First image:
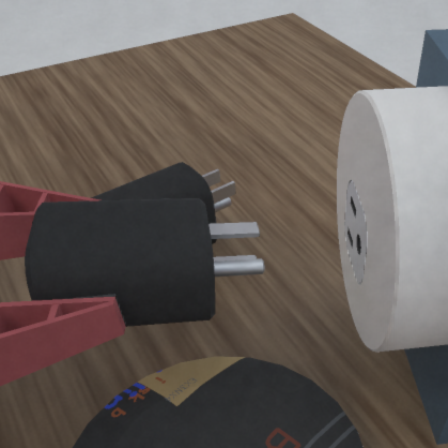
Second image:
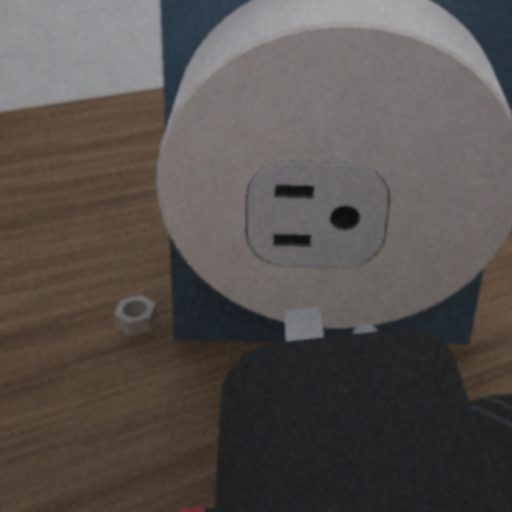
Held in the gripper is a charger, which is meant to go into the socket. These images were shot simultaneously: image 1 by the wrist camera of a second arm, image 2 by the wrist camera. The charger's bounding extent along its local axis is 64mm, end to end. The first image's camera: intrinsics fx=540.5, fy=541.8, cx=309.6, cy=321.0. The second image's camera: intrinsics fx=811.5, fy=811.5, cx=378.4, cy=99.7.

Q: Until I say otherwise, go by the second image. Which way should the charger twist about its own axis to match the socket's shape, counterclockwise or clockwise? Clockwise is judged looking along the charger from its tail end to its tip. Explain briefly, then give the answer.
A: Across its tip, its midline runs from [287, 341] to [377, 331]
Matched to the socket, that would run from [287, 337] to [377, 335]
So it's rolled about 6° counterclockwise
Answer: Clockwise
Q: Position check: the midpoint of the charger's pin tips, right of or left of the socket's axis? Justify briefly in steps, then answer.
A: Tip at [332, 336], socket at [317, 217]
Gap along the axis ≈ 30.8 mm
Pushed straight in, it lands at [330, 231]
Its miss has a component of 12.4 px right
Scale that way ≈ 4.69 px/mm
Offset = 12.4 / 4.69 = 2.6 mm
Answer: Right
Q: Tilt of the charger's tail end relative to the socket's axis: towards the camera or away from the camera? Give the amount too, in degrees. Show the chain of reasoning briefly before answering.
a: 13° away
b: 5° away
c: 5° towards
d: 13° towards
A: Tip at [332, 336]
30 mm back along its center line: [350, 468]
If it were straight, that would be at [336, 483]
The difference has a component of 12.6 px towards the camera
At about 4.45 px/mm, that's 12.6 / 4.45 = 2.8 mm
Its tail end leans asin(2.8 / 30) = 5° that way, so its tip points away from the camera
Answer: c
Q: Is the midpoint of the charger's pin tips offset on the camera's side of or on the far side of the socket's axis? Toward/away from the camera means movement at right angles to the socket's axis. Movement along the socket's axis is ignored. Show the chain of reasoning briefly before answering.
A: The second image: tip at [332, 336], socket at [317, 217]
The first image: tip at [260, 255], socket at [354, 232]
Let g be the gap along the axis, d the offset away from the second image's camera, and s the offset to the right in the second image
s ≈ 2.6 mm
In the second image it looks 21.5 mm out along the axis: 0.59 g + 0.8 d - 0.01 s = 21.5
In the first image it looks 30.2 mm out along the axis: 0.98 g + 0.12 d - 0.17 s = 30.2
Solving: g = 30.7 mm, d = 4.2 mm
Answer: Far side
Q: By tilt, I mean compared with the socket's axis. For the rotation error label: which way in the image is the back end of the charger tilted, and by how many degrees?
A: Right, 4°
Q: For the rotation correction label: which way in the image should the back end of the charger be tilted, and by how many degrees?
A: Left, 4°
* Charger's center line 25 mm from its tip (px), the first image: [179, 259]
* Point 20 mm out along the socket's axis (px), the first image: [293, 237]
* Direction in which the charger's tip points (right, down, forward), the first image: [0.97, -0.08, 0.23]
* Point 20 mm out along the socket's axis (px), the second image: [317, 280]
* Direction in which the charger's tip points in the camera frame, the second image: [-0.14, -0.39, 0.91]
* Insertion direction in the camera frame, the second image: [-0.07, -0.47, 0.88]
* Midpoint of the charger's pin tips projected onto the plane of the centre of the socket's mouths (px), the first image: [355, 247]
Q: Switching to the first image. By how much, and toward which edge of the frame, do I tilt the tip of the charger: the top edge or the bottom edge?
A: 2° toward the top edge
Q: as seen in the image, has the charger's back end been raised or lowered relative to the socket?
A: it's been raised.
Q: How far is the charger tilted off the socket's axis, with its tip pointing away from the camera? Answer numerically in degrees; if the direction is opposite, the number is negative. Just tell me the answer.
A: 7
